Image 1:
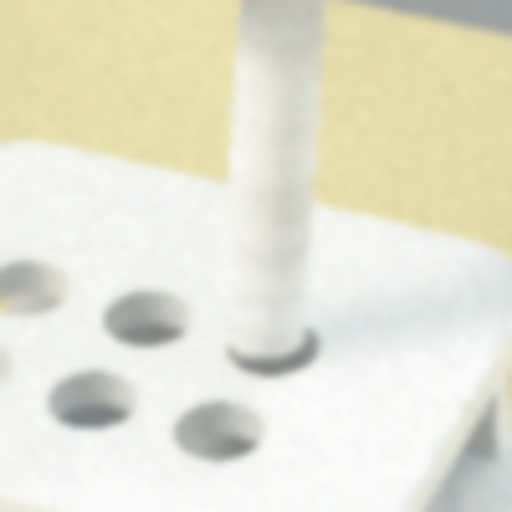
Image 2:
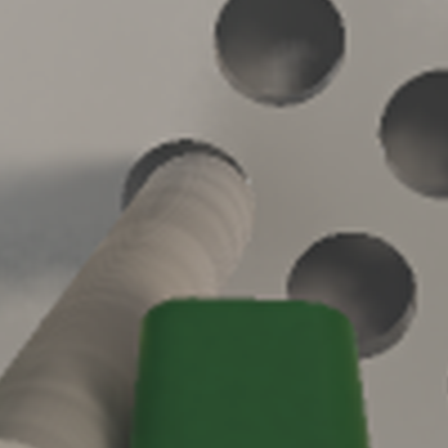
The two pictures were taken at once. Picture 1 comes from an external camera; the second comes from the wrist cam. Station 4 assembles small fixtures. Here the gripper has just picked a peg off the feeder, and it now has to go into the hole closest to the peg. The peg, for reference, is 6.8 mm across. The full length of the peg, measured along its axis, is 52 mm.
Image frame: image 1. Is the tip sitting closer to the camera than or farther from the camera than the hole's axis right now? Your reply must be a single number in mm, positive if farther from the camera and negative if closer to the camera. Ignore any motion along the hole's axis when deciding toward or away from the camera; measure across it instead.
0.0
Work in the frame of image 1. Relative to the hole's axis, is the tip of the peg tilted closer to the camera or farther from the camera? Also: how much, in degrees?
closer, 1 degree
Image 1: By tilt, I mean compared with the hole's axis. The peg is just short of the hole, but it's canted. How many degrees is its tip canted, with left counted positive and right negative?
+5°
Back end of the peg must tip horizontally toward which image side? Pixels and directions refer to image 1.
Left
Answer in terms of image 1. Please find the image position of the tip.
(263, 330)
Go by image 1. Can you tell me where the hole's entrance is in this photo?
(273, 347)
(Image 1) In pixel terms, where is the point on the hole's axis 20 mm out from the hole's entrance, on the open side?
(262, 153)
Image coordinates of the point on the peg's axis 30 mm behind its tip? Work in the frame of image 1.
(281, 31)
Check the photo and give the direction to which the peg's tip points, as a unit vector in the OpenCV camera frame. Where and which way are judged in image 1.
[-0.02, 0.86, 0.52]
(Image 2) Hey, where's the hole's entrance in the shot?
(186, 204)
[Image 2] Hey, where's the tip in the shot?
(197, 211)
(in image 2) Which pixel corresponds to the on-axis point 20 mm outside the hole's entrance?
(167, 289)
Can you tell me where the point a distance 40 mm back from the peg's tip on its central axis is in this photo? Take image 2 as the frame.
(65, 426)
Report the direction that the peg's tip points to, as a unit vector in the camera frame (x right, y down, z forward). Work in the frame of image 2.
[0.15, -0.10, 0.98]
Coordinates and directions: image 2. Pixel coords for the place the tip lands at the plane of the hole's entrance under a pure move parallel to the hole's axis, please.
(198, 204)
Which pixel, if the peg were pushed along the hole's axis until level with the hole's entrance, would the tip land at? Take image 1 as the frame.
(264, 348)
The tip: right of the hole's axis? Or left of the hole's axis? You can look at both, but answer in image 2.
right
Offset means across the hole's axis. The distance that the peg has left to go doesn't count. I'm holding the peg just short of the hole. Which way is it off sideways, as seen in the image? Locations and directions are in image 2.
Right.
